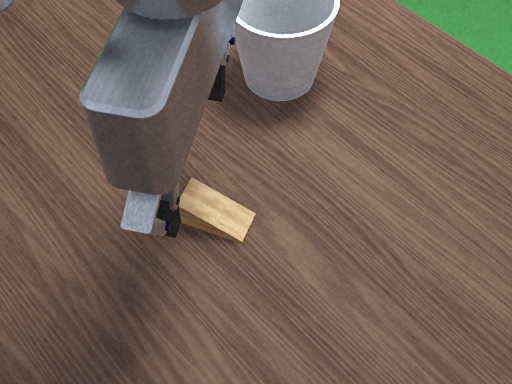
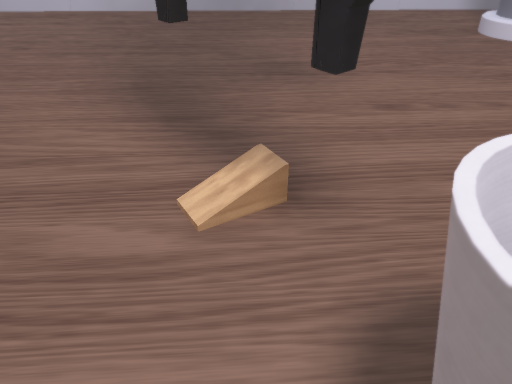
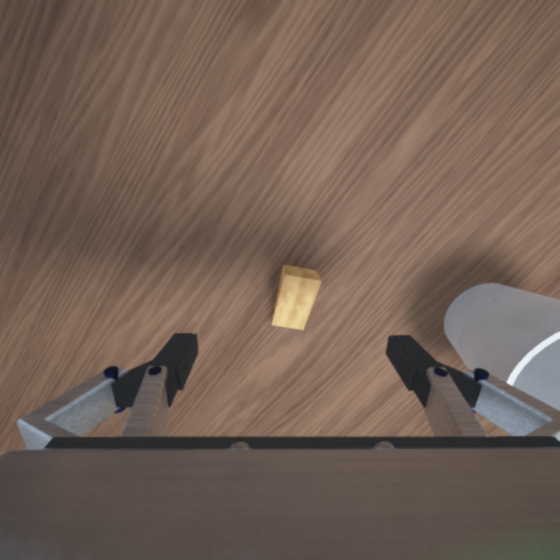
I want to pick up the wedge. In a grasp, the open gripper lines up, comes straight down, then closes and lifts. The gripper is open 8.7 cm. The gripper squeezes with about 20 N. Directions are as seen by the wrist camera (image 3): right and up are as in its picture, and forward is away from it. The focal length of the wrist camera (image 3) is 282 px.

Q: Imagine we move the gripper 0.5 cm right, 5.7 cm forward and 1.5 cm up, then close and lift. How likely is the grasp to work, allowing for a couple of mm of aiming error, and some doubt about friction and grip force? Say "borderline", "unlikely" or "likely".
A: borderline

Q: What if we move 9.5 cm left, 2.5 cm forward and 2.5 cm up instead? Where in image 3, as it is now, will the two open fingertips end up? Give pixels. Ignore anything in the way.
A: (36, 286) and (197, 288)

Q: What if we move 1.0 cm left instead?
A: (176, 342) and (365, 344)
